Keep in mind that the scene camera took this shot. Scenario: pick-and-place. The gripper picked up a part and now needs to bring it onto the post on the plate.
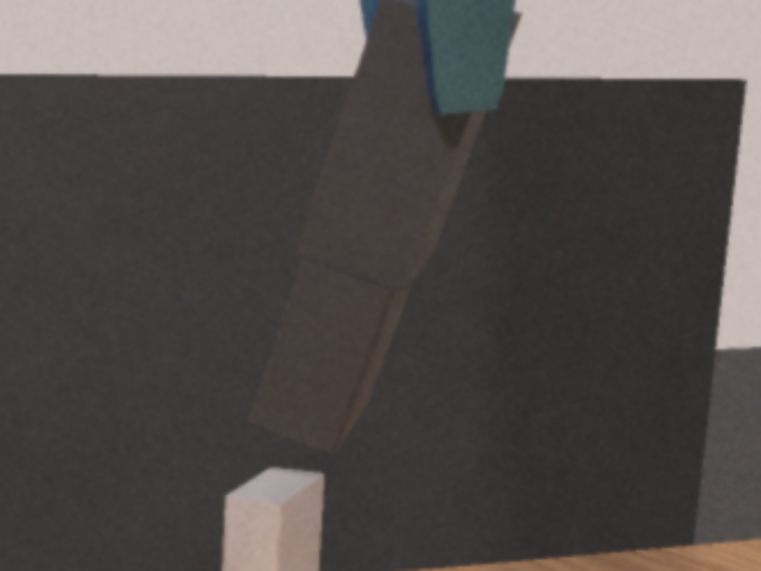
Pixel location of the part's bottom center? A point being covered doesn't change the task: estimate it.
(309,412)

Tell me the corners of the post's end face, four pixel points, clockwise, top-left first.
(223,497), (271,467), (325,473), (281,504)

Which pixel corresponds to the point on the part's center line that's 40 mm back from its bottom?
(419,102)

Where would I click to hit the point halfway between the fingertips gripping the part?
(433,103)

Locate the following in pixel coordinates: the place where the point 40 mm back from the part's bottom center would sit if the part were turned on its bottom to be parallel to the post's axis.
(327,82)

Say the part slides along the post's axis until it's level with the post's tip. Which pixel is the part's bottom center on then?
(306,470)

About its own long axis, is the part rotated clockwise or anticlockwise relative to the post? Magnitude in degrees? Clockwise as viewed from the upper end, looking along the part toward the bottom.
Anticlockwise, 6 degrees

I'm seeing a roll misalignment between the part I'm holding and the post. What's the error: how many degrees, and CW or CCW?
6° CCW

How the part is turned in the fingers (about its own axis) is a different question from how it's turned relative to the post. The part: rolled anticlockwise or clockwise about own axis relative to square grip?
Clockwise

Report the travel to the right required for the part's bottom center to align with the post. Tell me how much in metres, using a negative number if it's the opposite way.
-0.004

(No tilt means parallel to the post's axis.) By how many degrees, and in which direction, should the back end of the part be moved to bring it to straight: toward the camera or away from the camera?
11°, away from the camera

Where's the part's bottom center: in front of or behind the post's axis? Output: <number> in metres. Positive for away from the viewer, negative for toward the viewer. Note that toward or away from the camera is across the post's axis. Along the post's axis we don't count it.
0.009

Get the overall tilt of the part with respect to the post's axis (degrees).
18 degrees
